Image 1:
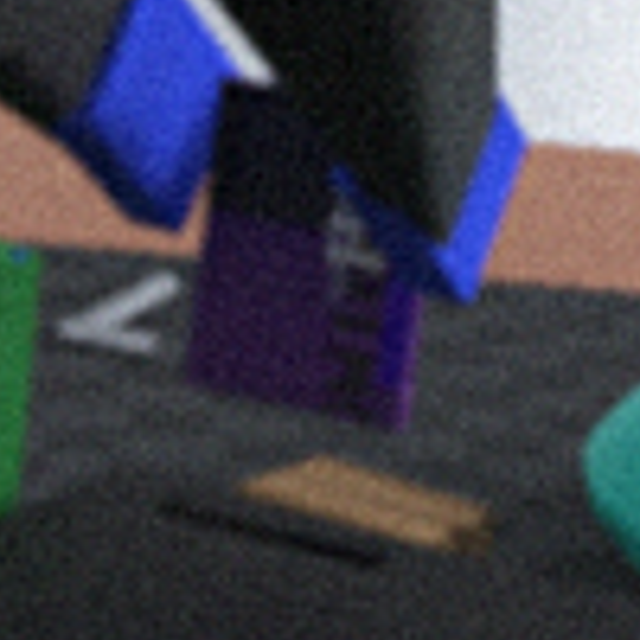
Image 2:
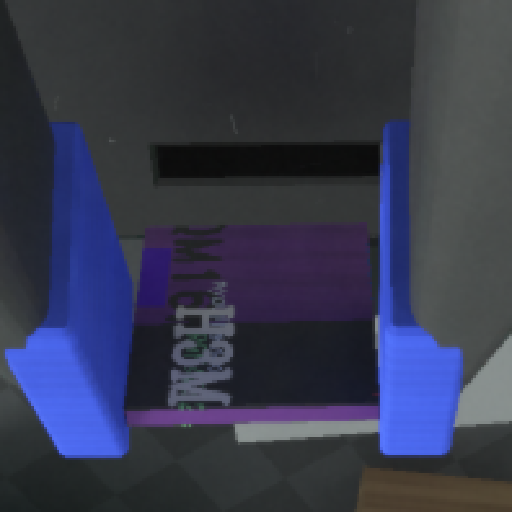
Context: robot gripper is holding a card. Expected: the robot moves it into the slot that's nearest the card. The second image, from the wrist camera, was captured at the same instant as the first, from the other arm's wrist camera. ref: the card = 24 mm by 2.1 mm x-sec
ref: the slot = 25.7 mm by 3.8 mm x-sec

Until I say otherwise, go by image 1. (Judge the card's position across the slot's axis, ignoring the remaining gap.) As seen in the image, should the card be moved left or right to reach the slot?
Left

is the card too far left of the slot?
no

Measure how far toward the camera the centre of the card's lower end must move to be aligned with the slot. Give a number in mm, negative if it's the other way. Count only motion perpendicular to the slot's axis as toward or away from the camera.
1.0

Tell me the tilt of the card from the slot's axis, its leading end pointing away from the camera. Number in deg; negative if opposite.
-3
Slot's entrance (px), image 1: [262, 530]
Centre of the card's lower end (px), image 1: [293, 407]
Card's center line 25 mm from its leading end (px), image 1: [323, 163]
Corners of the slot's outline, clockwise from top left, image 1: [142, 504], [159, 496], [385, 557], [369, 566]
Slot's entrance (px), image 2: [269, 164]
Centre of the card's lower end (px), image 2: [257, 232]
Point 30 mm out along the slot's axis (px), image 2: [261, 301]
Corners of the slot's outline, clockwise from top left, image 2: [155, 149], [381, 147], [380, 179], [158, 181]
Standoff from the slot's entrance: 12.9 mm
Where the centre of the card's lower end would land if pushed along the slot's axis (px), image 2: [260, 177]
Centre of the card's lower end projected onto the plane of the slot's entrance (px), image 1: [278, 529]

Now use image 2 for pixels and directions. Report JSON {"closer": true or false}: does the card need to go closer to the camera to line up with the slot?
{"closer": true}

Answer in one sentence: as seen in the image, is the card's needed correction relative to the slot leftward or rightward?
Its needed correction is rightward.

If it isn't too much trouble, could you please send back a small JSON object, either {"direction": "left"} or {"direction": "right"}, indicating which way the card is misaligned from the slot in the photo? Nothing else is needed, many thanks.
{"direction": "left"}
